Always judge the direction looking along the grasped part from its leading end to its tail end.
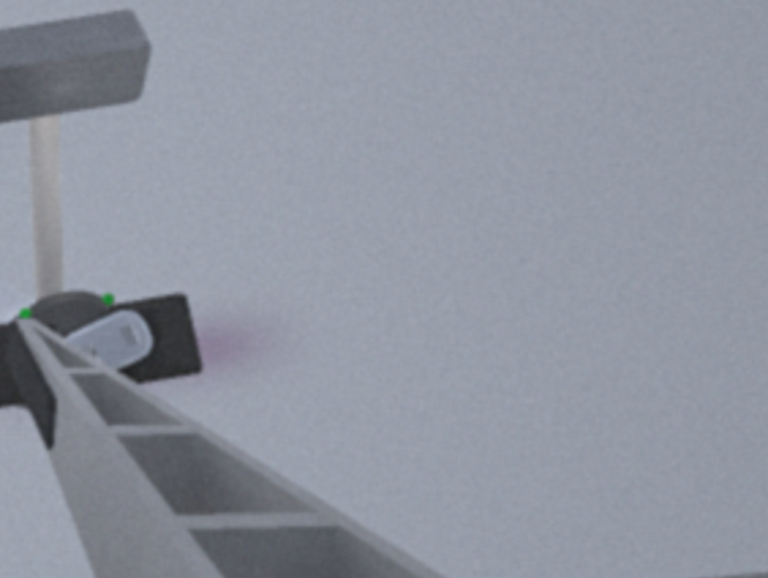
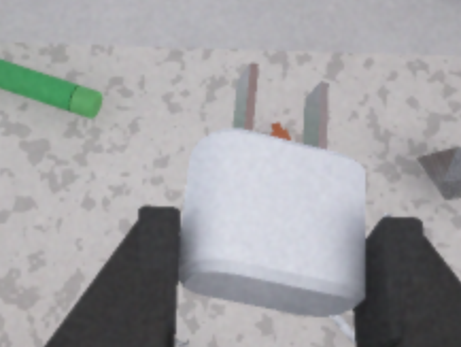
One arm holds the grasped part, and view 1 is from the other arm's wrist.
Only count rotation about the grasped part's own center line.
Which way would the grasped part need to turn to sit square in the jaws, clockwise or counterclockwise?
clockwise

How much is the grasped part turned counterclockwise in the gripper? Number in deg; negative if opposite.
15.3

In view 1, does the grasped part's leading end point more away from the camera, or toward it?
toward
